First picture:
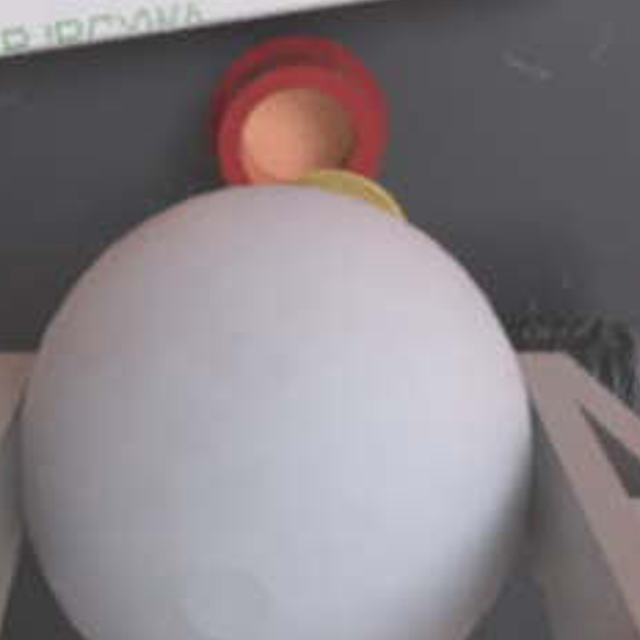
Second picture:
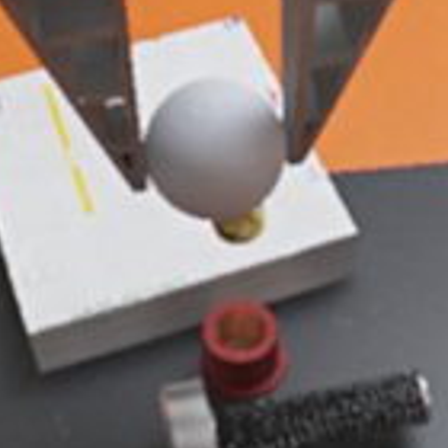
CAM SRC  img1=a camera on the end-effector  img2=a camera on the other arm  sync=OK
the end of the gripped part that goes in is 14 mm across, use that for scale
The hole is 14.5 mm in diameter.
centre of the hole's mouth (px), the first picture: (300, 147)
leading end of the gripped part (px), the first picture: (333, 241)
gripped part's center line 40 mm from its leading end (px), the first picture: (255, 508)
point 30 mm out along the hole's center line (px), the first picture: (305, 206)
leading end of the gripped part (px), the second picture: (240, 222)
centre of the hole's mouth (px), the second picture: (240, 330)
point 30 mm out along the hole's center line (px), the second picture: (235, 263)
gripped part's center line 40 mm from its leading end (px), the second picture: (208, 130)
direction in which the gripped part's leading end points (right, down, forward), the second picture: [0.12, 0.57, 0.81]
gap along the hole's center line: 45.1 mm
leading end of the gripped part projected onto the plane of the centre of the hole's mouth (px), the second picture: (247, 327)
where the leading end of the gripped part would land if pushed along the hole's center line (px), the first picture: (317, 143)

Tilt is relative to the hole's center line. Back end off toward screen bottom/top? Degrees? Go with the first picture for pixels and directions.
Toward screen bottom, 7°

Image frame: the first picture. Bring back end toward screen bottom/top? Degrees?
Toward screen top, 7°

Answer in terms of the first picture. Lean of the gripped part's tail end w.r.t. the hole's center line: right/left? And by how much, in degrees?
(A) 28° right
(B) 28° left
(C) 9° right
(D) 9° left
D

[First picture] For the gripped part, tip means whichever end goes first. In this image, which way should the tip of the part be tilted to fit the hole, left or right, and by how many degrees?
Left, 9 degrees
